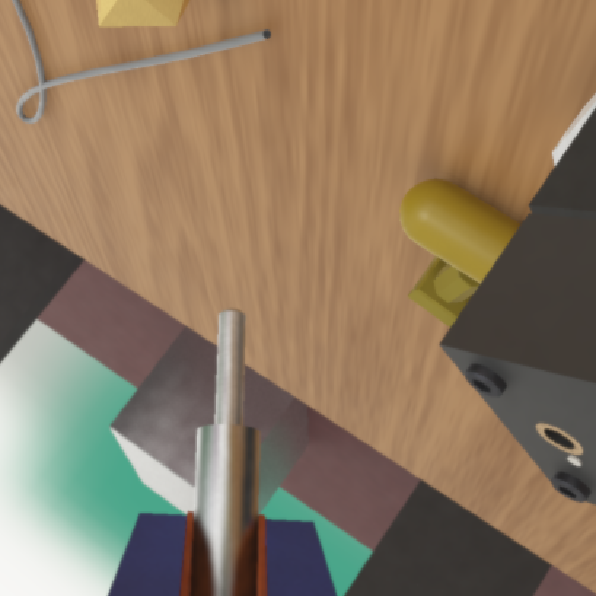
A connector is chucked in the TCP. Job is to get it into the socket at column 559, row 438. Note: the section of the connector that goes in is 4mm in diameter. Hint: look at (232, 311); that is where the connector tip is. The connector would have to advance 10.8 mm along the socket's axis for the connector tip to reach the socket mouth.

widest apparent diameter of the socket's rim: 36 px
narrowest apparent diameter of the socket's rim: 11 px
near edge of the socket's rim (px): (564, 435)
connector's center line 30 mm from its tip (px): (226, 517)
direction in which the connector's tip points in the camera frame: [0.06, -0.93, 0.36]
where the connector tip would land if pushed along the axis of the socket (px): (274, 256)
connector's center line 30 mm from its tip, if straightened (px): (109, 475)

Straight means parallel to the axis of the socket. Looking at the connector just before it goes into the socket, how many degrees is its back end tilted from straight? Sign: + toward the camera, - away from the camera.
+2°

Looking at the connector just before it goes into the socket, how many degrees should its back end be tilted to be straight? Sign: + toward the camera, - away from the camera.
-2°

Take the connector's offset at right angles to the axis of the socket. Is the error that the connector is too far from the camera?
Yes

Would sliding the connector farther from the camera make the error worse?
Yes

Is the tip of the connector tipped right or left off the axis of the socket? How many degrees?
left, 34 deg

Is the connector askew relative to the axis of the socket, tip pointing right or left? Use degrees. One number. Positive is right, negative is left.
-34
